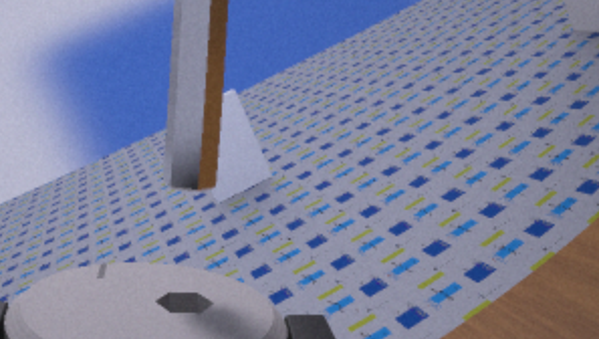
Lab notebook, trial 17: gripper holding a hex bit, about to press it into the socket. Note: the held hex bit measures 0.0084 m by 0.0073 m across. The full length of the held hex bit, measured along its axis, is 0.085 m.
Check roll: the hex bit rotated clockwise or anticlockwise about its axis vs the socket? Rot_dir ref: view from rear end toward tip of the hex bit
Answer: clockwise
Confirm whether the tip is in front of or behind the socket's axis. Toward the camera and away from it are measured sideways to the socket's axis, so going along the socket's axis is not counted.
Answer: behind
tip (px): (188, 186)
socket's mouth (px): (184, 302)
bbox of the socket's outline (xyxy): [156, 292, 212, 313]
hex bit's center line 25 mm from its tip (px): (199, 24)
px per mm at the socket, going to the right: 6.4
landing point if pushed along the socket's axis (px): (182, 292)
